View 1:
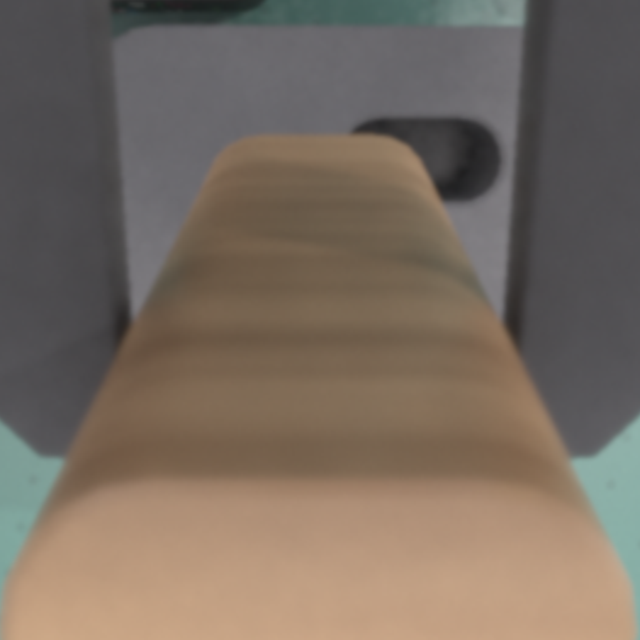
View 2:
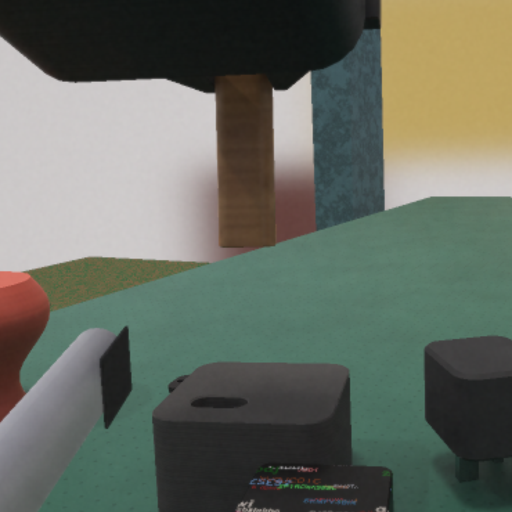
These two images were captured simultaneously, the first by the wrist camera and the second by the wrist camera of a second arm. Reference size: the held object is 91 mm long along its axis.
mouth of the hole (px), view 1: (421, 160)
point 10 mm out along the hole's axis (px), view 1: (426, 164)
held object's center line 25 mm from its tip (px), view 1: (317, 243)
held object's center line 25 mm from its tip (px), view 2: (245, 174)
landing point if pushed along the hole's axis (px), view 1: (318, 164)
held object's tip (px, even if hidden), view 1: (317, 191)
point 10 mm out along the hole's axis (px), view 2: (217, 374)
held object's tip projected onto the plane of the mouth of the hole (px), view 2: (254, 401)
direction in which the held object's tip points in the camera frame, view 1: [0.00, -0.27, 0.96]
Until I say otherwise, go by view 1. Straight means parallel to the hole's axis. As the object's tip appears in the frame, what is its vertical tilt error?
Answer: Tip tilted up
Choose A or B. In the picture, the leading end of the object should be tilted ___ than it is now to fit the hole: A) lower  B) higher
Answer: A
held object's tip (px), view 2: (247, 246)
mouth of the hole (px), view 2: (219, 401)
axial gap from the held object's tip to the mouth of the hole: 55.8 mm
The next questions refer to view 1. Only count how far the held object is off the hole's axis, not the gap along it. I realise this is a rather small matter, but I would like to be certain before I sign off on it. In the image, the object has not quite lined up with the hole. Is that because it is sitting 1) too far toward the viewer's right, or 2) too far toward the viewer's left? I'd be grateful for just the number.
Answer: 2
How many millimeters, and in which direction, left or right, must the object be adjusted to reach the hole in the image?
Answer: 13.0 mm, right
